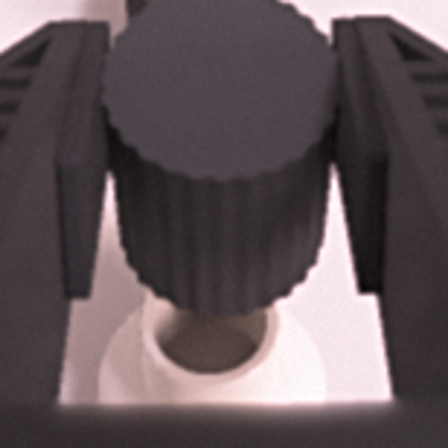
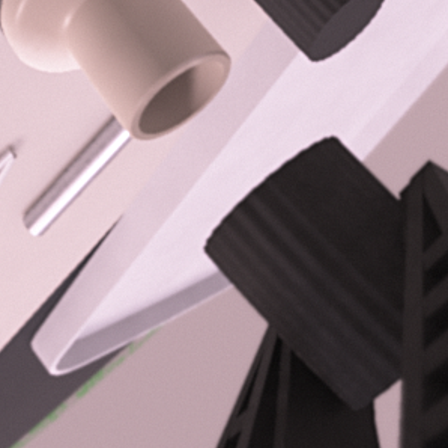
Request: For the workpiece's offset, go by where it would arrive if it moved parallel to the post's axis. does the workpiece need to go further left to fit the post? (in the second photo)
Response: yes

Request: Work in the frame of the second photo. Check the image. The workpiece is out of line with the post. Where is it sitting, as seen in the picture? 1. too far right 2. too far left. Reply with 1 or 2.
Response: 1

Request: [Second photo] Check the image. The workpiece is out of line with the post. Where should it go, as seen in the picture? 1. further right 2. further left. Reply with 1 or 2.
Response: 2

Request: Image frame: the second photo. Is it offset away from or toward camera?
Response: Away
